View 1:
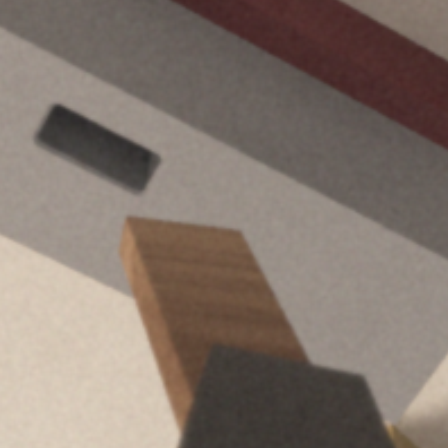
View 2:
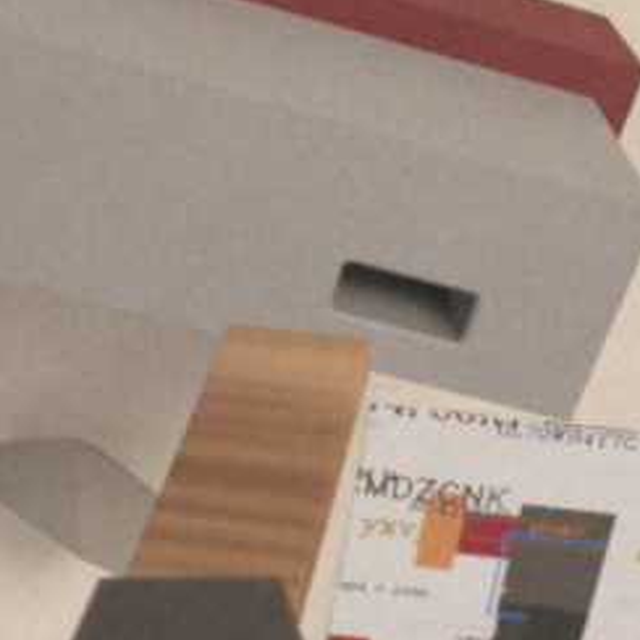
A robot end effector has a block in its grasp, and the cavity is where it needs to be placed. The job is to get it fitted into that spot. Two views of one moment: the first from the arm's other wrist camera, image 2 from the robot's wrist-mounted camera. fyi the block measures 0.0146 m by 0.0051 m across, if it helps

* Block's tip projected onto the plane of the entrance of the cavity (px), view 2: [293, 288]
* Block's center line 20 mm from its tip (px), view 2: [260, 464]
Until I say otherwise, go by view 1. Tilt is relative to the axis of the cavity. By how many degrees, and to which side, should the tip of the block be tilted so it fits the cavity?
12.7° to the right
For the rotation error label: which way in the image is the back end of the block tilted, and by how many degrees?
Right, 12.7°
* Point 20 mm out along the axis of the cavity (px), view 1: [79, 222]
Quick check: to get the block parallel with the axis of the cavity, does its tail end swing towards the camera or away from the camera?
Away
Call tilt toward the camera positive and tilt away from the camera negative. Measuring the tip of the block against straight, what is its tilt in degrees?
-7.4°
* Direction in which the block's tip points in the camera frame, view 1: [-0.24, -0.42, 0.88]
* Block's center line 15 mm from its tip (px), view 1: [202, 293]
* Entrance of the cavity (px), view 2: [403, 304]
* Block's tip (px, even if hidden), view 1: [179, 240]
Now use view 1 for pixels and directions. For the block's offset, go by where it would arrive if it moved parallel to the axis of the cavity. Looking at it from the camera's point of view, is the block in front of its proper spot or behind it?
behind
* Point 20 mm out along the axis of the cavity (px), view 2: [421, 386]
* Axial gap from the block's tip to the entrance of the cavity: 15.5 mm
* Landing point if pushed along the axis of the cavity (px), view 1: [188, 183]
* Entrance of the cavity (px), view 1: [99, 149]
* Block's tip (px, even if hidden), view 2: [299, 349]
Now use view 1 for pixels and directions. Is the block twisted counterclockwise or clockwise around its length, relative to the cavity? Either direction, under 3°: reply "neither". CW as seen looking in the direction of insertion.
Counterclockwise
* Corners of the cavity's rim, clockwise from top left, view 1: [54, 103], [163, 158], [142, 195], [34, 141]
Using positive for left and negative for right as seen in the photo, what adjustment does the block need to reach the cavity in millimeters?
+12.1 mm
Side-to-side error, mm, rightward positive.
12.1 mm
